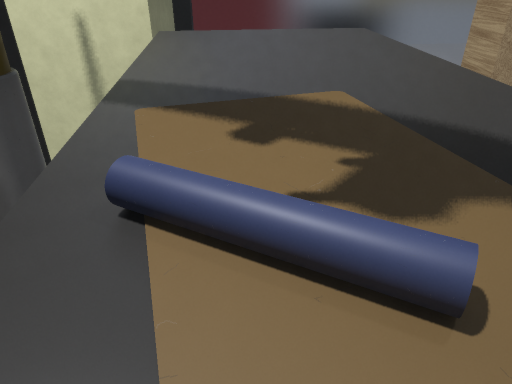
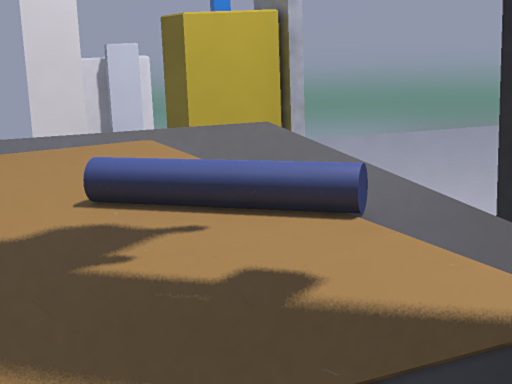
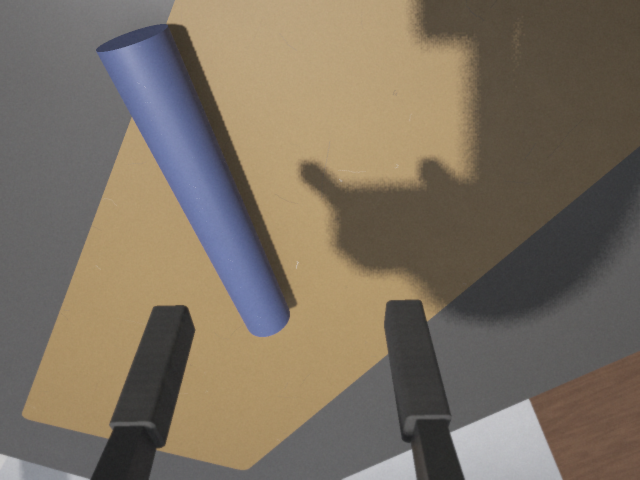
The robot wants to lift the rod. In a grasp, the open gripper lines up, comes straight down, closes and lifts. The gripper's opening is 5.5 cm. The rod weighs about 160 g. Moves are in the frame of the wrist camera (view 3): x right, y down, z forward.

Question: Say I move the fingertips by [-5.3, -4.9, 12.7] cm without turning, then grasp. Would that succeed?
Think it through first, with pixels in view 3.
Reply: Open fingertips: [165, 194] and [260, 191]
Their height above the table: 1.4 cm
Way in: clear.
The fingers overlap it by 2.0 cm from their tips.
Width at the pads: 3.5 cm
Once gripped, the pads press on it about 10° from head-on.
Weight: about 160 g
Center of mass: [217, 212], 1.2 cm horizontally from the middle of where it's gripped
The pads can hold that.
Answer: Yes

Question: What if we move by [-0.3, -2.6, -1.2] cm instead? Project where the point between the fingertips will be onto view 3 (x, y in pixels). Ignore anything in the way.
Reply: [272, 223]

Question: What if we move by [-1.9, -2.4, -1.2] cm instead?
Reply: [211, 232]

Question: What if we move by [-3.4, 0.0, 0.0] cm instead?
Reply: [168, 315]

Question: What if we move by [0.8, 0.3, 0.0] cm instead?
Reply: [315, 325]

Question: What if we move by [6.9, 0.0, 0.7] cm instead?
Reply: [519, 311]

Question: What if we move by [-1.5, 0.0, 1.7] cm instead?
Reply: [244, 306]

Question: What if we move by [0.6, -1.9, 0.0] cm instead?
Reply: [310, 250]
